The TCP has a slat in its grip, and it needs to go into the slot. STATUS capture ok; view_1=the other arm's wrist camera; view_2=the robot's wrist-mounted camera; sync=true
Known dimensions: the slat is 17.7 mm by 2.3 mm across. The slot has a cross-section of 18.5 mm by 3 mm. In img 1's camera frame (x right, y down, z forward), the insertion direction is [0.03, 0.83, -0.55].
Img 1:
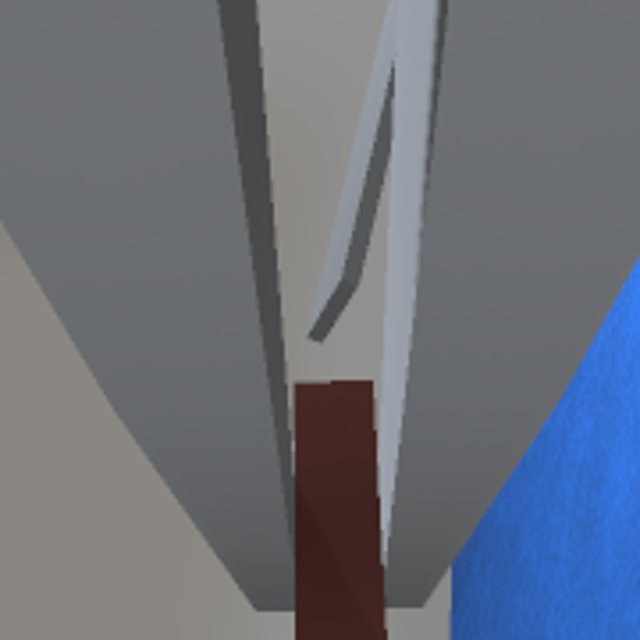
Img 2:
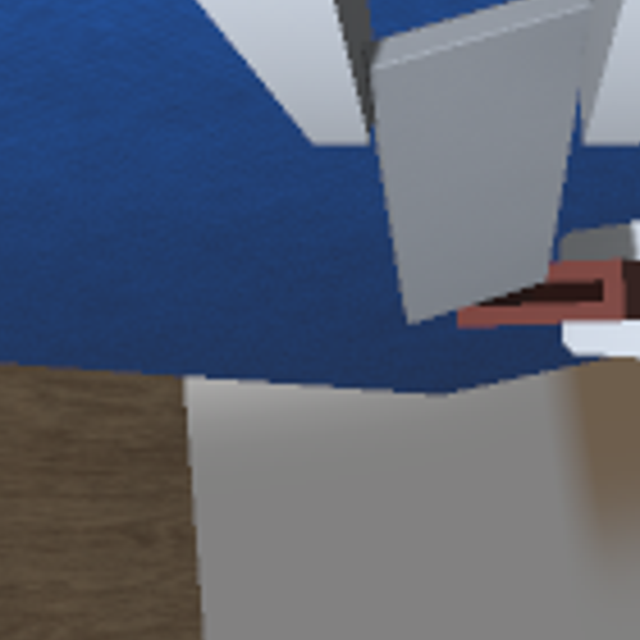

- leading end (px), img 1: [331, 313]
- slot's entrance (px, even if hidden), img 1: [335, 452]
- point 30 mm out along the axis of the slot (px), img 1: [329, 267]
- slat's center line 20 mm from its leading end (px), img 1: [363, 178]
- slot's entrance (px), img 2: [538, 293]
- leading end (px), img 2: [475, 294]
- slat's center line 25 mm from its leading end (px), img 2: [475, 238]
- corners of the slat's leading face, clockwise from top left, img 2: [403, 307], [540, 264], [546, 281], [408, 324]
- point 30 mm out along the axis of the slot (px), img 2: [476, 294]
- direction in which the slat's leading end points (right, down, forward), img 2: [-0.02, 0.36, 0.93]
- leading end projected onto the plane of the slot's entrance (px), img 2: [524, 293]
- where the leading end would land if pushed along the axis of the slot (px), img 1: [335, 463]
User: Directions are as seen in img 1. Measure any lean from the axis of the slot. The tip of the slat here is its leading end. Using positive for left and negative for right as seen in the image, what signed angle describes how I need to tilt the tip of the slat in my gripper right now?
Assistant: -14°
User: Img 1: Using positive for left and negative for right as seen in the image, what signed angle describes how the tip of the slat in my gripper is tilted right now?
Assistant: 14°
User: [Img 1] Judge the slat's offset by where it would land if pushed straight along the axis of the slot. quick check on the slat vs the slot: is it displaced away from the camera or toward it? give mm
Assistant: away from the camera, 2.0 mm
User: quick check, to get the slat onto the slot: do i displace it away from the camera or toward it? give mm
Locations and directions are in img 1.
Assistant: toward the camera, 2.0 mm
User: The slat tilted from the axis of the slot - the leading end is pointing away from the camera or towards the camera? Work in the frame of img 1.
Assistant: away
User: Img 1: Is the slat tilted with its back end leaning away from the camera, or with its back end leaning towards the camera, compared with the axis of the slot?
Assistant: towards
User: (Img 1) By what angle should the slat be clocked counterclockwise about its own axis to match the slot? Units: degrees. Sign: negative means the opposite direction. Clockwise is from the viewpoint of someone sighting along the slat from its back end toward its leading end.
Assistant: -18
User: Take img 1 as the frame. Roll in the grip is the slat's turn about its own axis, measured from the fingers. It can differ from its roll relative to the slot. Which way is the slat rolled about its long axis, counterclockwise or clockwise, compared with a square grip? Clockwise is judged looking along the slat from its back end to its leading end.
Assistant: counterclockwise
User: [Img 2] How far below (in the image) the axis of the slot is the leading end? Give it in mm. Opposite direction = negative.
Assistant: 0.0
